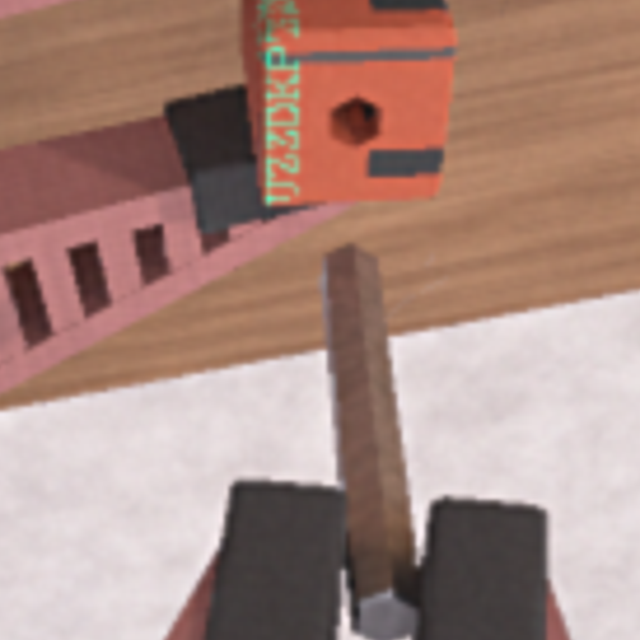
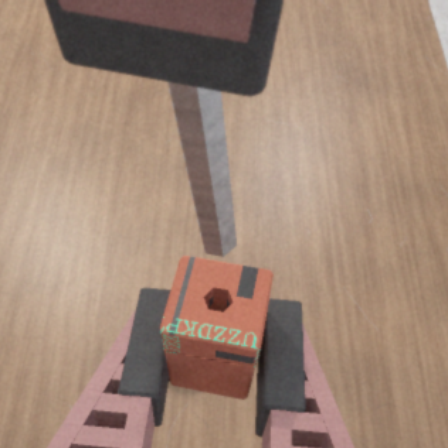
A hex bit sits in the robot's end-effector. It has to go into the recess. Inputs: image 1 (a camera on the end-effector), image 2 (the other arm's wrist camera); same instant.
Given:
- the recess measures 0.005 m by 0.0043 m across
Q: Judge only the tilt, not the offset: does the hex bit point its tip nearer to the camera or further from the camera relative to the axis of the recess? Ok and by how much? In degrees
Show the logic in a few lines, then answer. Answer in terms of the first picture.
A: If it were straight, the hex bit would be seen about 39° from end-on
It's seen about 32° from end-on
Its rear end leans 39 - 32 = 7° nearer to the camera, so its tip points further from the camera
Final answer: 7 degrees further
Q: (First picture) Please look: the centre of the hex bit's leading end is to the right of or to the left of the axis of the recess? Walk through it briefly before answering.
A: Tip at [348, 267], recess at [355, 122]
Gap along the axis ≈ 18.3 mm
Pushed straight in, it lands at [321, 126]
Its miss has a component of 34.2 px to the left
Scale that way ≈ 12.24 px/mm
Offset = 34.2 / 12.24 = 2.8 mm
Final answer: left
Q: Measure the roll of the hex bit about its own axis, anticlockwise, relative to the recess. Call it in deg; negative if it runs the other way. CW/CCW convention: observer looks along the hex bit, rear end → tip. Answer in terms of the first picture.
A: -6
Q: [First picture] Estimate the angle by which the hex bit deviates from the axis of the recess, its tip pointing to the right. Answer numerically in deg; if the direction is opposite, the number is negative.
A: 2
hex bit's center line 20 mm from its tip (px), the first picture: [366, 432]
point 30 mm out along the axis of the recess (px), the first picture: [408, 368]
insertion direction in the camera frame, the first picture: [-0.10, -0.79, 0.61]
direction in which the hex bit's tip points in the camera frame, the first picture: [-0.04, -0.72, 0.70]
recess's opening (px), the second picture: [218, 299]
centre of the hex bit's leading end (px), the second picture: [219, 243]
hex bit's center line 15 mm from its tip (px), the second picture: [204, 152]
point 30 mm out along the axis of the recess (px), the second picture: [225, 153]
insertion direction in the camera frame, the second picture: [0.02, 0.43, 0.90]
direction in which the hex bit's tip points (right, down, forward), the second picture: [0.14, 0.39, 0.91]
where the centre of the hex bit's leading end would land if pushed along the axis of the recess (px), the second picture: [216, 314]
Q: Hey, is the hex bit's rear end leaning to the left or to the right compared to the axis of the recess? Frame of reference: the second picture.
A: left
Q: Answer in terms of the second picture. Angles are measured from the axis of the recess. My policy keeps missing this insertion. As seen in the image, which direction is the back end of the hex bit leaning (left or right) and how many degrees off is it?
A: Left, 7 degrees
